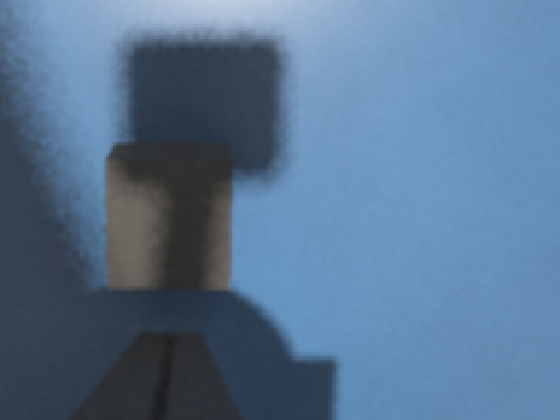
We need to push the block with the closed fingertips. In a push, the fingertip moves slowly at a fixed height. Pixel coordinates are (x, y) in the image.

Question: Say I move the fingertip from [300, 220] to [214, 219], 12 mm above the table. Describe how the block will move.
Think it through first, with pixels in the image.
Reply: In the image, it goes mostly left.
The center of mass is at [171, 213]. Projected to the push's height, it's at [170, 218].
The push's line passes through the center of mass.
Pushing left, through the center of mass, slides it with almost no turn.
Answer: It slides along with almost no turn.
